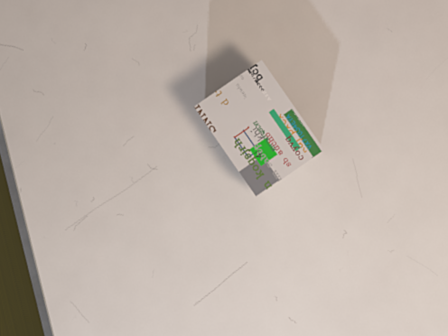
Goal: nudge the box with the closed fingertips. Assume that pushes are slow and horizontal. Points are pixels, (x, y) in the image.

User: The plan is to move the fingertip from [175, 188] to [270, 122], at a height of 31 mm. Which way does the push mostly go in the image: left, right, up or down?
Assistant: right

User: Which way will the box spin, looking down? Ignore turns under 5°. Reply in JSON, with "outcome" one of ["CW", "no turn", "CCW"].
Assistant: {"outcome": "no turn"}
